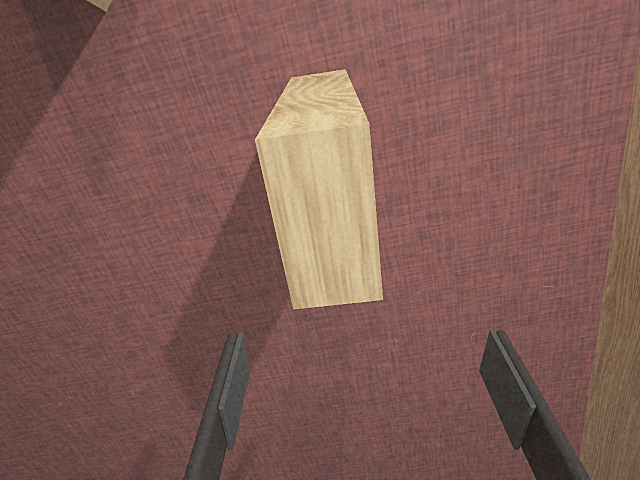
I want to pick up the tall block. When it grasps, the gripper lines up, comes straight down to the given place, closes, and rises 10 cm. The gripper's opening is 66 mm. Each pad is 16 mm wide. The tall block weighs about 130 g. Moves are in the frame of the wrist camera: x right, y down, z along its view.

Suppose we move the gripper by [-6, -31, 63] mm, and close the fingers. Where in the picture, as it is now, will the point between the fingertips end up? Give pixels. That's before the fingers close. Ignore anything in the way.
[334, 241]

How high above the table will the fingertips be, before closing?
80 mm

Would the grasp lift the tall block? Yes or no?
Yes
